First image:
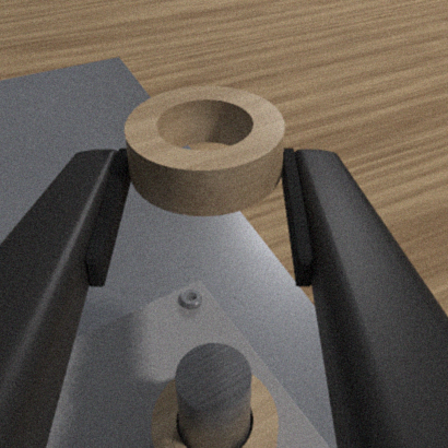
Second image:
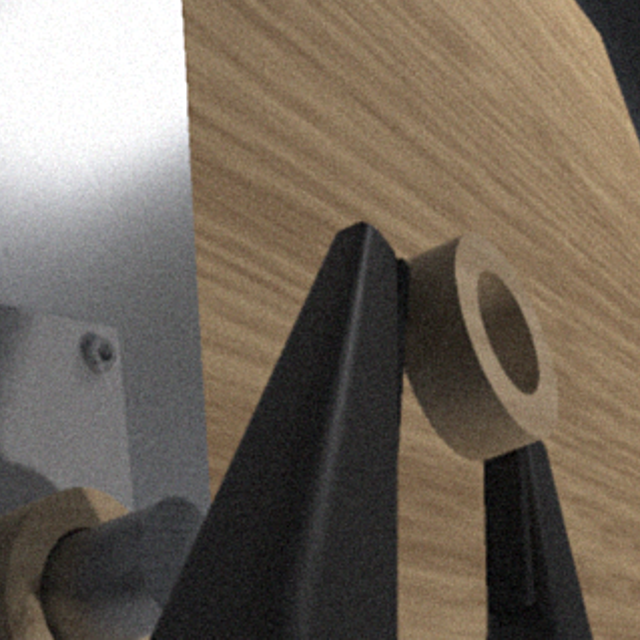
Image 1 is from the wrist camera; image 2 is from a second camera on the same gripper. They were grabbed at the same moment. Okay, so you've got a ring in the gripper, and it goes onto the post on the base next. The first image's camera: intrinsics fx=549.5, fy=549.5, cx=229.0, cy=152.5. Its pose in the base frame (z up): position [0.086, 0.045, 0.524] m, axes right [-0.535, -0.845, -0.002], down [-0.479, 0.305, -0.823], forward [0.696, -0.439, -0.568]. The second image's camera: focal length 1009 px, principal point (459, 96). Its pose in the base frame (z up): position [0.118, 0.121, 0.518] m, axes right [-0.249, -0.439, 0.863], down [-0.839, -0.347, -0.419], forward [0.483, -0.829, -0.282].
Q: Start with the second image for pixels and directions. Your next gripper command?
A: Shift the ring 10.7 mm toward the bottom of the picture and 10.0 mm nearer to the camera. Then guide it straight on.
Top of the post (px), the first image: (213, 375)
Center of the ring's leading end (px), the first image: (206, 167)
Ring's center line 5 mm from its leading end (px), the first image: (205, 143)
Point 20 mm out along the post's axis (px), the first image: (211, 303)
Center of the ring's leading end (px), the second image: (445, 356)
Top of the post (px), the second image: (181, 557)
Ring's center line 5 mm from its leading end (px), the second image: (481, 342)
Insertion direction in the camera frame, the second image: [-0.86, 0.42, 0.28]
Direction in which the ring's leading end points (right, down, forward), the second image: [-0.86, 0.42, 0.28]
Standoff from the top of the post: 37.1 mm
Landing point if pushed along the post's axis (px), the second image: (206, 453)
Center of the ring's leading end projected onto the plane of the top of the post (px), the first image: (211, 312)
